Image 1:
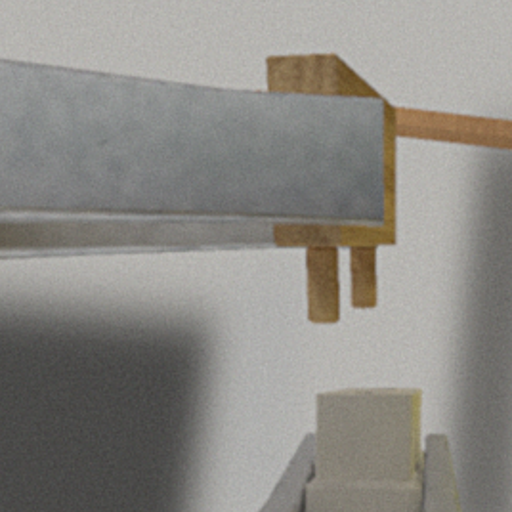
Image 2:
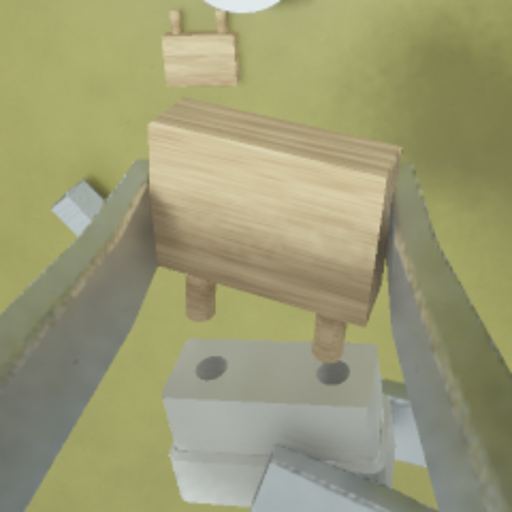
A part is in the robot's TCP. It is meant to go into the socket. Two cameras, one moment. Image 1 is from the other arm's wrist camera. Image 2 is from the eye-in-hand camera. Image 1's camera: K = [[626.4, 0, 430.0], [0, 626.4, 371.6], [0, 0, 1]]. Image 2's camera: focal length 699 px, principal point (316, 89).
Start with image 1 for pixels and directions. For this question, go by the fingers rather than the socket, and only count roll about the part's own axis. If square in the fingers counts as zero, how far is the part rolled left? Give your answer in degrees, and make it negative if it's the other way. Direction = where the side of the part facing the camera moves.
+16
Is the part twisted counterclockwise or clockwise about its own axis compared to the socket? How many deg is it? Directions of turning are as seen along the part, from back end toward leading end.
9 deg clockwise
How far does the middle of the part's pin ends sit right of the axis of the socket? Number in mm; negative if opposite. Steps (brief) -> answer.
Leading end at (346, 314), socket at (377, 390)
Gap along the axis ≈ 14.8 mm
Pushed straight in, it lands at (345, 390)
Its miss has a component of 31.6 px left
Scale that way ≈ 5.14 px/mm
Offset = 31.6 / 5.14 = 6.1 mm
So: -6.1
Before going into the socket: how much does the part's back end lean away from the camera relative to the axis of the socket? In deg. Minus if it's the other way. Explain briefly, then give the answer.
If it were straight, the part would be seen about 95° from end-on
It's seen about 83° from end-on
Its back end leans 95 - 83 = 12° closer to the camera, so its leading end points farther from the camera
So: -12
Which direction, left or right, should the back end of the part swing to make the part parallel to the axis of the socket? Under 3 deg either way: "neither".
neither
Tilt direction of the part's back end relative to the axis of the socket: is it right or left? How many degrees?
1 deg left
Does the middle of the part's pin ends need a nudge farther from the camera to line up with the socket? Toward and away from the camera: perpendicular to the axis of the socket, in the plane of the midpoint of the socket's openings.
Yes
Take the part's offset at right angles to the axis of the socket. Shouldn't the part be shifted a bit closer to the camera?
No
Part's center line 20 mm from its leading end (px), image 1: (343, 208)
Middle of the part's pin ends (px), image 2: (262, 333)
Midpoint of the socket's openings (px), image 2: (271, 370)
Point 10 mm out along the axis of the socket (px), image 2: (263, 330)
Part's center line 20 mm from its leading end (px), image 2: (268, 244)
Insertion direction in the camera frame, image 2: [0.12, 0.92, 0.38]
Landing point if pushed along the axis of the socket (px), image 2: (273, 393)
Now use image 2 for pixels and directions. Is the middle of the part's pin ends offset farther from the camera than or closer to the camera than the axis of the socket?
Closer
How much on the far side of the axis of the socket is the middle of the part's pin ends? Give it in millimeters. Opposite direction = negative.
-6.2
